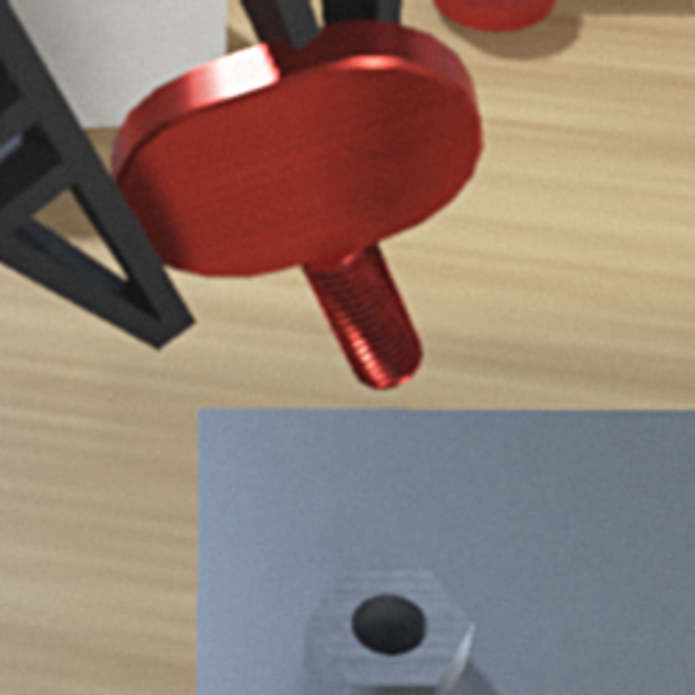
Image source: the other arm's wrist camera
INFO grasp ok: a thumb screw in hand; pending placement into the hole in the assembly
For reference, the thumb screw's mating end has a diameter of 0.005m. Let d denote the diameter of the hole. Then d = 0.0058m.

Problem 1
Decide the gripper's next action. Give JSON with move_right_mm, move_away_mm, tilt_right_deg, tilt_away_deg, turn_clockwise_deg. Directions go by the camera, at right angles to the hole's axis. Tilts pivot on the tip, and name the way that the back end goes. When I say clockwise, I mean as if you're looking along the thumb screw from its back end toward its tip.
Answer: {"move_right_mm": 2.5, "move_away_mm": -3.8, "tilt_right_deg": 19, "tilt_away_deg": 12, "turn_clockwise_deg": 0}
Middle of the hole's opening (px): (389, 624)
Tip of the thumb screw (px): (388, 360)
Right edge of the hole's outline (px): (427, 629)
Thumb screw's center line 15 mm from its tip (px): (323, 220)
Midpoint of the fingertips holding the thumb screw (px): (257, 241)
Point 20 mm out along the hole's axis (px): (415, 447)
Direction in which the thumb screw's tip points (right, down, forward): [0.35, 0.41, 0.84]
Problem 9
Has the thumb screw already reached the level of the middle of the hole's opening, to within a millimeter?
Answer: No
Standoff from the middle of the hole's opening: 24 mm
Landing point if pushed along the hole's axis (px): (361, 581)
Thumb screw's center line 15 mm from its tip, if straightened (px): (410, 181)
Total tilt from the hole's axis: 22.0 degrees
